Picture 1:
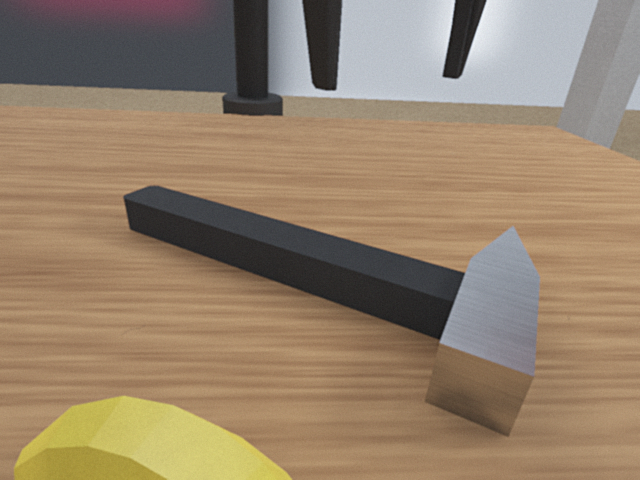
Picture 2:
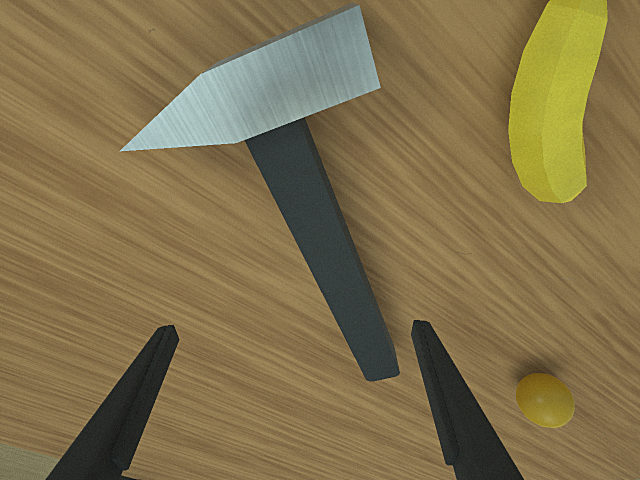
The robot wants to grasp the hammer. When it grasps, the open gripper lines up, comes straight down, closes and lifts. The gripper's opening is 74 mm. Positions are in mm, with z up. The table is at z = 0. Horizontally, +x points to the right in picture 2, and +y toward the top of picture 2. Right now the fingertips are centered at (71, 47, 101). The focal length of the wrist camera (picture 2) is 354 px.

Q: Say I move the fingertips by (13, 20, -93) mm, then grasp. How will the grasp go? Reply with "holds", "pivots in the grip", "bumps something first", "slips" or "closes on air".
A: pivots in the grip

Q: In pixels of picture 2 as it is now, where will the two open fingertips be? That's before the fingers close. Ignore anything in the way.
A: (254, 156) and (403, 152)

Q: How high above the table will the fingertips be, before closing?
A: 9 mm
